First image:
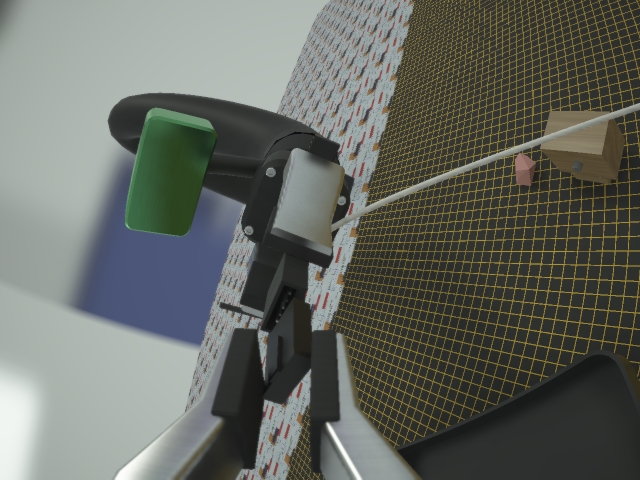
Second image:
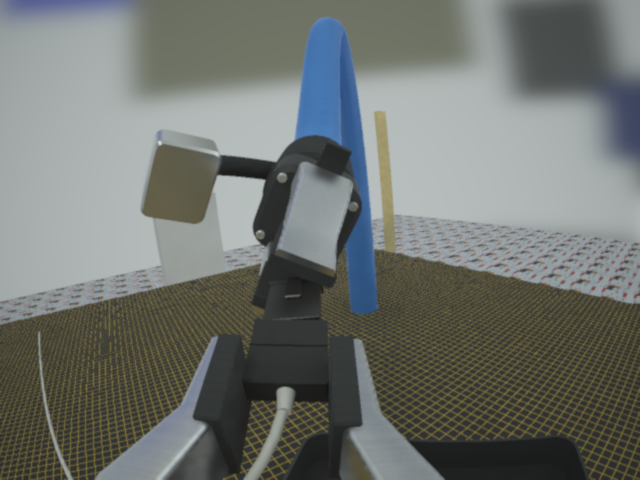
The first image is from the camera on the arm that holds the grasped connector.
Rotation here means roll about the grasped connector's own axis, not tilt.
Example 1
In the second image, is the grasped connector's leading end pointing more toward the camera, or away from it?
Toward
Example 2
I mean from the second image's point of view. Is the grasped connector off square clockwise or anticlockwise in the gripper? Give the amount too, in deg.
Anticlockwise, 29°
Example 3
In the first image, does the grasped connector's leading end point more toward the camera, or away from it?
Away
